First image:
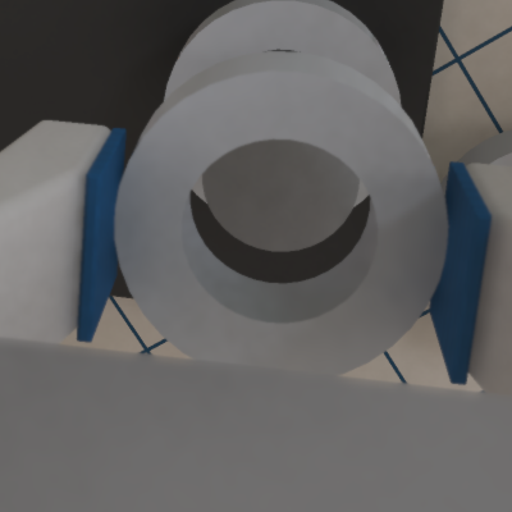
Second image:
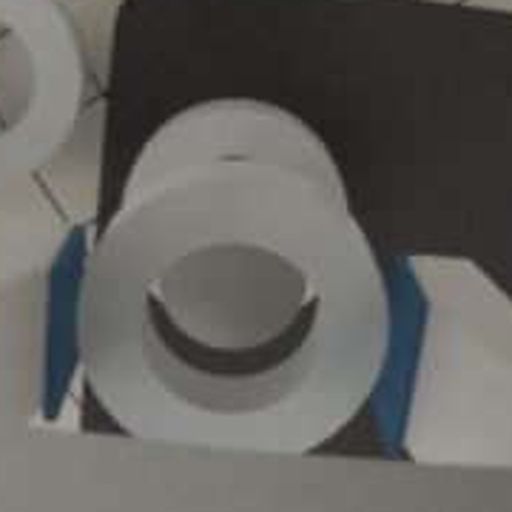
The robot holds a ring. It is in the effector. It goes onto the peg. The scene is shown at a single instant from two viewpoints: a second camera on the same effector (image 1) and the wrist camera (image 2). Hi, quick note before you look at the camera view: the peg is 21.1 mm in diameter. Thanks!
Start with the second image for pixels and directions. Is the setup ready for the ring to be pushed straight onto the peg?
Yes. It's lined up and straight, so guide it straight on.
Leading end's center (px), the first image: [279, 199]
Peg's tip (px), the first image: [280, 178]
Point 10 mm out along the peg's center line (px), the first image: [279, 204]
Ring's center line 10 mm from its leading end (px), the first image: [279, 229]
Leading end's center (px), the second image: [232, 300]
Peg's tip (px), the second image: [233, 280]
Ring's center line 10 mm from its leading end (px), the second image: [232, 328]
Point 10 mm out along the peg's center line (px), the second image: [232, 305]
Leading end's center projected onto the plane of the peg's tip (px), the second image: [233, 279]
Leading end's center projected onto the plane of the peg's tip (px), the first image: [279, 178]
